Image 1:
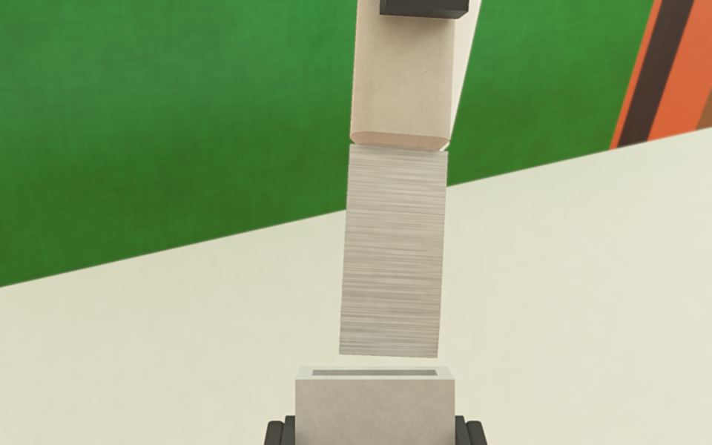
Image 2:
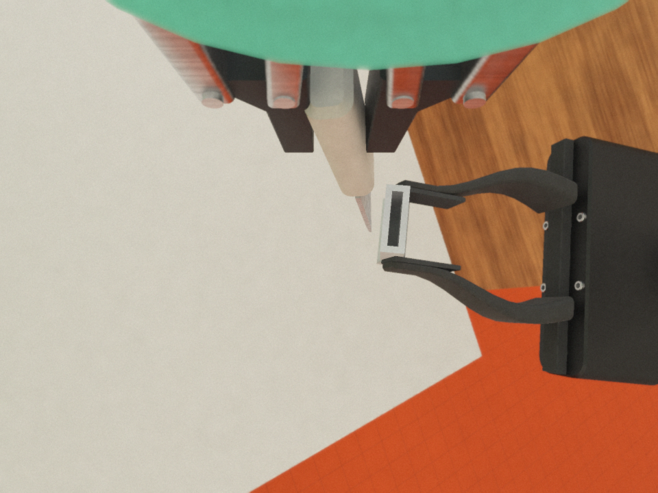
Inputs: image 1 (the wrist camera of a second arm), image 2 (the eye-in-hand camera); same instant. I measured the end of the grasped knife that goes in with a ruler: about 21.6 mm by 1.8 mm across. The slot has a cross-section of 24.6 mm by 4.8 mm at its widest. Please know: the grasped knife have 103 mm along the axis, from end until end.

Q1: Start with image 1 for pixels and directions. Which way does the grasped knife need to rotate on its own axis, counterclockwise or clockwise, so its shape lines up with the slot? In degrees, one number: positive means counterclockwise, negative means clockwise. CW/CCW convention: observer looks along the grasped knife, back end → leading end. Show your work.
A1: Across its leading end, its midline runs from (339, 354) to (436, 358)
Matched to the slot, that would run from (338, 353) to (438, 358)
So it's rolled about 7° counterclockwise
Answer: -7

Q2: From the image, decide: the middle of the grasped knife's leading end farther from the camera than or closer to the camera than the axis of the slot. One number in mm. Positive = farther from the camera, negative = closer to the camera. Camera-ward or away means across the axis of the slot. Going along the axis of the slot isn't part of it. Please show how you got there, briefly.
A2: Image 1: leading end at (388, 356), slot at (374, 372)
Image 2: leading end at (370, 208), slot at (395, 218)
Let g be the gap along the axis, d the offset away from image 1's camera, and s the offset to the right in image 1
s ≈ 2.9 mm
In image 1 it looks 3.5 mm out along the axis: 0.97 g + 0.23 d = 3.5
In image 2 it looks -11.4 mm across the axis (right is positive): -1.0 d = -11.4
Solving: g = 0.9 mm, d = 11.4 mm
Answer: 11.4

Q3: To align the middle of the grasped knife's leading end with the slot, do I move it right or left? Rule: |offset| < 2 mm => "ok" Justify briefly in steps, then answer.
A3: Leading end at (388, 356), slot at (374, 372)
Gap along the axis ≈ 0.8 mm
Pushed straight in, it lands at (388, 360)
Its miss has a component of 14.1 px right
Scale that way ≈ 4.85 px/mm
Offset = 14.1 / 4.85 = 2.9 mm
Answer: Left

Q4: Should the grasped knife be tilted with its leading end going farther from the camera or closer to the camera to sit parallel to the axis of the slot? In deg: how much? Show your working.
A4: Leading end at (388, 356)
50 mm back along its center line: (400, 126)
If it were straight, that would be at (388, 123)
The difference has a component of 2.7 px farther from the camera
At about 0.66 px/mm, that's 2.7 / 0.66 = 4.1 mm
Its back end leans asin(4.1 / 50) = 5° that way, so its leading end points closer to the camera
Answer: 5° farther

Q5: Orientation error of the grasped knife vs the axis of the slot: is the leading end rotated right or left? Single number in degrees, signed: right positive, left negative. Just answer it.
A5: -3

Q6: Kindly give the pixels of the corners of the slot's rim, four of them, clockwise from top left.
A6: (312, 369), (435, 369), (438, 375), (311, 375)

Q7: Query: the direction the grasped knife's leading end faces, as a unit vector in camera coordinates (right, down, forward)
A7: [-0.05, 1.00, -0.07]

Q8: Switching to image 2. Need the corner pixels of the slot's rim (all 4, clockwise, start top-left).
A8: (392, 190), (403, 191), (398, 246), (387, 245)

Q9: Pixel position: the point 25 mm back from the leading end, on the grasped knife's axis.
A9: (363, 188)

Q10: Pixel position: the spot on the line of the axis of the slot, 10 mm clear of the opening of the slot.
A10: (396, 213)

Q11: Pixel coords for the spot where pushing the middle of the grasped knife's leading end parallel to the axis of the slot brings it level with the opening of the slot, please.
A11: (370, 208)

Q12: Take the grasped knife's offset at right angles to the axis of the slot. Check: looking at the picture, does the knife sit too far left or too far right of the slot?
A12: Too far left

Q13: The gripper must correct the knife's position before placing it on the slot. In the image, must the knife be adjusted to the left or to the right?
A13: To the right
